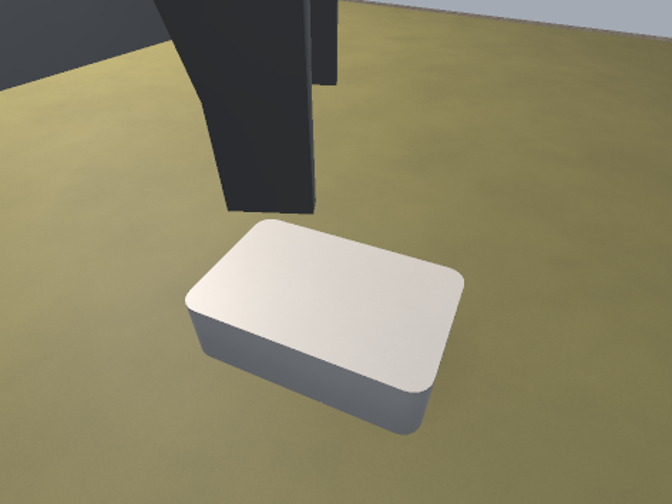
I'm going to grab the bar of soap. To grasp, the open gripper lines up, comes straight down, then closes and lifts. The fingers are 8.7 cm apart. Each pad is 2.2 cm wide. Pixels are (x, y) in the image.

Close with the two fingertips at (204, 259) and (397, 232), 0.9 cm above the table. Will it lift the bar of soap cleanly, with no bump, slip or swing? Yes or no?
No
